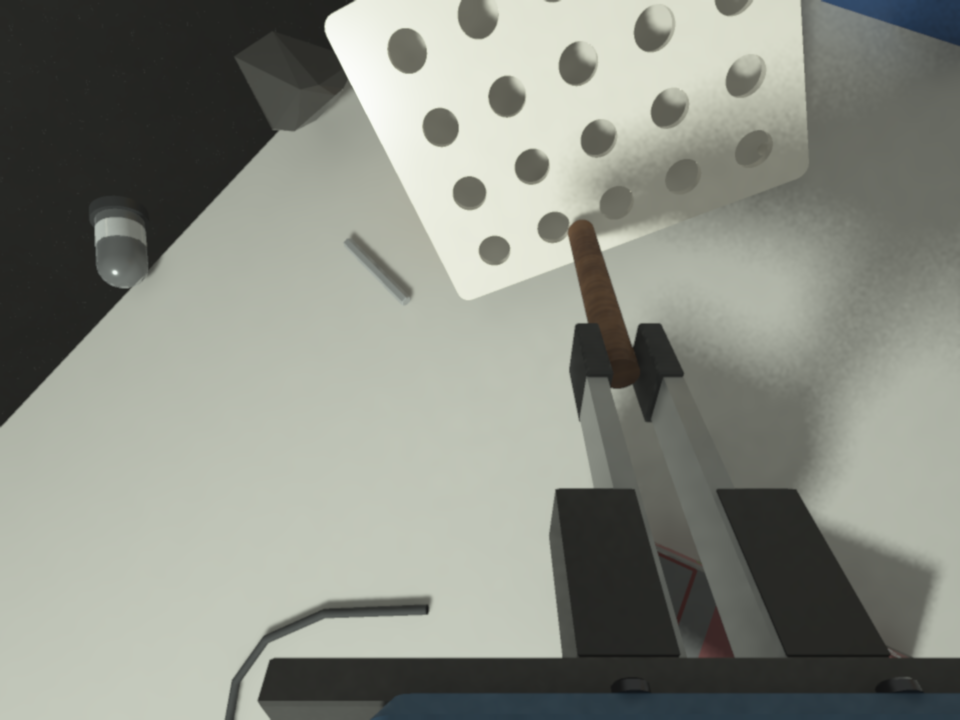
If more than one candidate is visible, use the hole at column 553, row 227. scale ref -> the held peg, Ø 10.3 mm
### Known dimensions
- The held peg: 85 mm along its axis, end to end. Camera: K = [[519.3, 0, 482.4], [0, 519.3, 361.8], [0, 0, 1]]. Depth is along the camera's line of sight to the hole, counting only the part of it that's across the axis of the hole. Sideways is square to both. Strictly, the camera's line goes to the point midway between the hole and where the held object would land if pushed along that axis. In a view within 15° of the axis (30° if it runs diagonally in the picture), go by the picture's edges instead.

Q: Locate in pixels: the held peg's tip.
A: (580, 231)
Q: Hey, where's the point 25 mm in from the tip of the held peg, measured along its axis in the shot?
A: (589, 262)
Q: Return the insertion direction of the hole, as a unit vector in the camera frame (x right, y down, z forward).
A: [0.01, -0.59, 0.81]
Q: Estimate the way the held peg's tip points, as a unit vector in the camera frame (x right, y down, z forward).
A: [0.03, -0.63, 0.78]
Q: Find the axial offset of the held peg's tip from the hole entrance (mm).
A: 4.5
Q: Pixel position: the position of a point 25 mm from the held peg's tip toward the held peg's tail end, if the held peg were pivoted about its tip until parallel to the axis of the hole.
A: (591, 259)
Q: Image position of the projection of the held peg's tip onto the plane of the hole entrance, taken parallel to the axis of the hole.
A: (579, 227)
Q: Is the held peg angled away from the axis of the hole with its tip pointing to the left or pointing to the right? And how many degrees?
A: 2 degrees right
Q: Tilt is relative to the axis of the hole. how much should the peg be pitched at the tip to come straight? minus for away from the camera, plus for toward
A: -2°
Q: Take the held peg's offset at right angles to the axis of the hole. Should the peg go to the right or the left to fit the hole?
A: It should go to the left.
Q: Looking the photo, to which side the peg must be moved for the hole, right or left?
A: Left
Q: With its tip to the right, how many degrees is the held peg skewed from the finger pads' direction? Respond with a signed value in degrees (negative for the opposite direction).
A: 2
